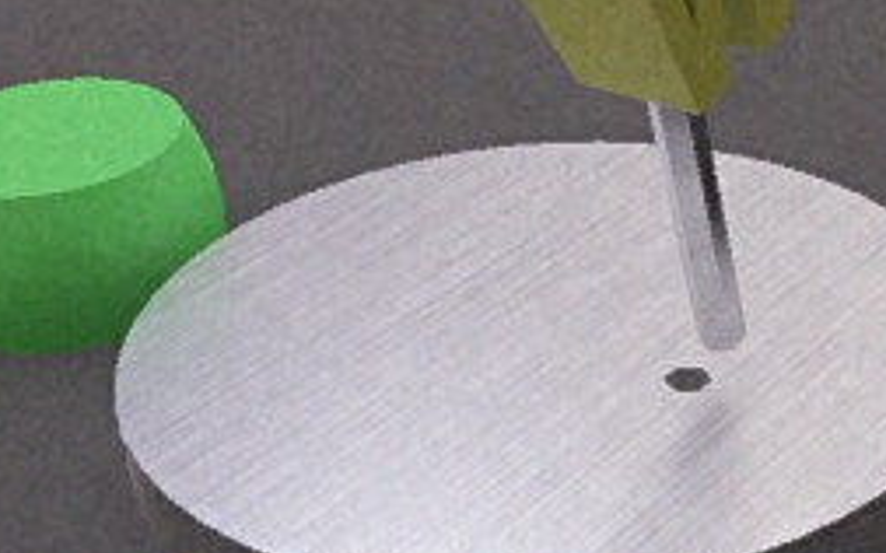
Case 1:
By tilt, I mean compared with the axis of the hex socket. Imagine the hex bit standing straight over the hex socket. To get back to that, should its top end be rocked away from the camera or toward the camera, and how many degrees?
Away from the camera, 11 degrees.
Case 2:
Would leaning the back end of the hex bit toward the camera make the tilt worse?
Yes
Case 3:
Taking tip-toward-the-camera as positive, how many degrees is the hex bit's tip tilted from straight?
-11 degrees
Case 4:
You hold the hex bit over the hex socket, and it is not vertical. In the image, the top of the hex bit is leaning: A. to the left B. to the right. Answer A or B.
A
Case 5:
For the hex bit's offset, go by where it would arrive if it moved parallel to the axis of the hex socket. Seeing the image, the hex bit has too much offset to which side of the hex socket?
The right
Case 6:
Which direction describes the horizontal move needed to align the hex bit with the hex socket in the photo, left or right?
Left
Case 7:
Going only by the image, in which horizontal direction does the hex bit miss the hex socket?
Rightward
